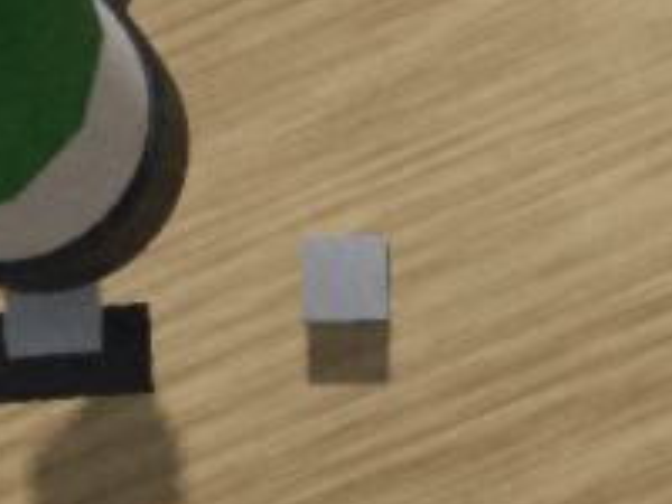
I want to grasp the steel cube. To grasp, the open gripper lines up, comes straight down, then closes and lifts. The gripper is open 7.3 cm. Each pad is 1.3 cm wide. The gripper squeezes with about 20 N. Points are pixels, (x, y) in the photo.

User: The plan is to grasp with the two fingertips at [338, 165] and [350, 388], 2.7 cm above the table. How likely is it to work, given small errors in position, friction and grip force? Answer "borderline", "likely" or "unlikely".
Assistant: borderline
